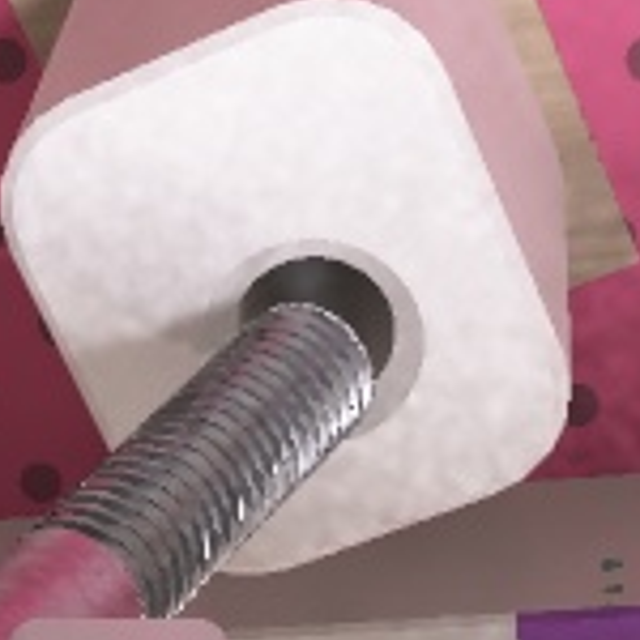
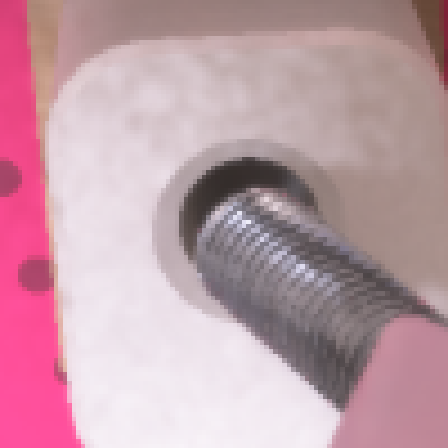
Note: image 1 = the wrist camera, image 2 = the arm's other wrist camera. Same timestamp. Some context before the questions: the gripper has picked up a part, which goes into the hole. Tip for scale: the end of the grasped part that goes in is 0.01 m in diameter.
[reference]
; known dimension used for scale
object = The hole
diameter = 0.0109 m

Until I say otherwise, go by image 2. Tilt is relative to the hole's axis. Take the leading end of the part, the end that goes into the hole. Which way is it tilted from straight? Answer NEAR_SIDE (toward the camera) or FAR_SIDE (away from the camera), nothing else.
NEAR_SIDE
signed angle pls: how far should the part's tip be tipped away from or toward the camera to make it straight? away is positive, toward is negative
+7°
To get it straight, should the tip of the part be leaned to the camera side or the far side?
Lean it 7° to the far side.
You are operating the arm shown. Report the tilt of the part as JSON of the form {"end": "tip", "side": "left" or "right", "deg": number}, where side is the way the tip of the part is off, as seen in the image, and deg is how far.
{"end": "tip", "side": "left", "deg": 21}
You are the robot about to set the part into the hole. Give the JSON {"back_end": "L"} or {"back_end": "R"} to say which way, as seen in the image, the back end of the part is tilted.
{"back_end": "R"}
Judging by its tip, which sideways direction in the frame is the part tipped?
Left
